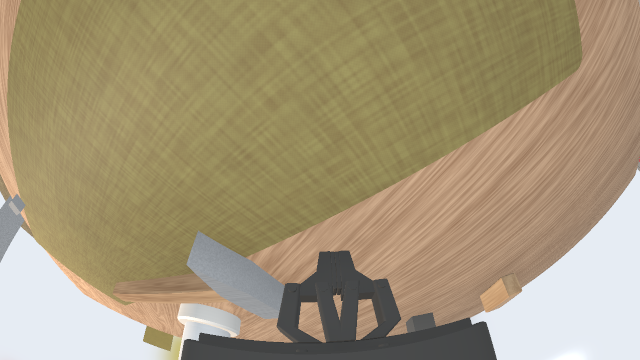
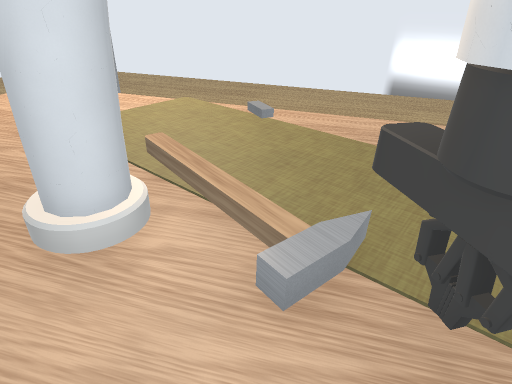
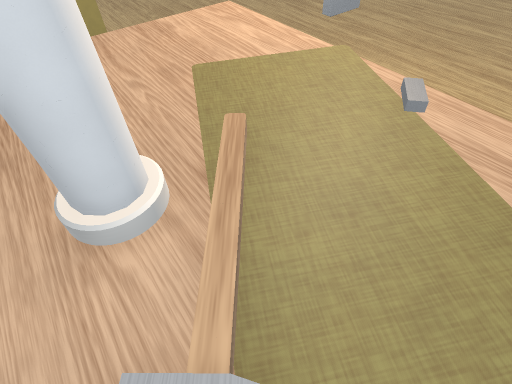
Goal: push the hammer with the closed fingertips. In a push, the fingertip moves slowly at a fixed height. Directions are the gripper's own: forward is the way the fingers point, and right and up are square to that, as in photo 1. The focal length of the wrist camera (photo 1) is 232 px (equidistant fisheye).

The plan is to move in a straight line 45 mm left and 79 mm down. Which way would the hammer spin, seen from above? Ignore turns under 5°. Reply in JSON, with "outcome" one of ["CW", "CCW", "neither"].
{"outcome": "CW"}

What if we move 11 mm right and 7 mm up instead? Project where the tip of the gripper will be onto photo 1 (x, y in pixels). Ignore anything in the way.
(353, 248)
